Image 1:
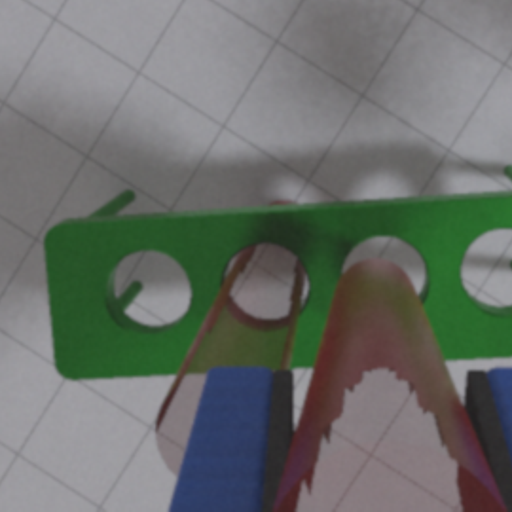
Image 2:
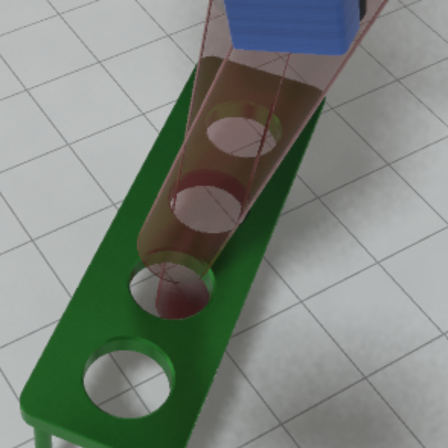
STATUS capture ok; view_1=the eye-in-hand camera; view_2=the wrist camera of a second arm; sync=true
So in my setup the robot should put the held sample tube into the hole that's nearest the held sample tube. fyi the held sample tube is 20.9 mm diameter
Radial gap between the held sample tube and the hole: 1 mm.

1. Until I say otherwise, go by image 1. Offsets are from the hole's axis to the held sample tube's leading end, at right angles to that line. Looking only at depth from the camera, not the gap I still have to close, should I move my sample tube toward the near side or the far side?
Toward the near side.
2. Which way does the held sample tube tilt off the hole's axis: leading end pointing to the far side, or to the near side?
far side
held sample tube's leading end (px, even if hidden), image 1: (375, 300)
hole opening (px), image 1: (384, 279)
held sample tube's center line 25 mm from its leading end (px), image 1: (376, 320)
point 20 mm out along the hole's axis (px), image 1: (388, 309)
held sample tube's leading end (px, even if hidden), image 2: (173, 251)
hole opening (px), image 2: (171, 282)
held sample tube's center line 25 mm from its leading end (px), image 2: (205, 195)
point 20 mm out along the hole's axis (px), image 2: (180, 237)
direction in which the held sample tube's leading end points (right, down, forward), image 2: [-0.20, 0.42, 0.88]
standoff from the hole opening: 10 mm
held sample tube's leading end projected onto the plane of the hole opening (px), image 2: (169, 272)
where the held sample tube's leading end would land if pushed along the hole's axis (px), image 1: (374, 286)
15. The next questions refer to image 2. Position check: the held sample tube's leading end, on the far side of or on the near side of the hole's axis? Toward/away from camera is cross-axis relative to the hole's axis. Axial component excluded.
far side
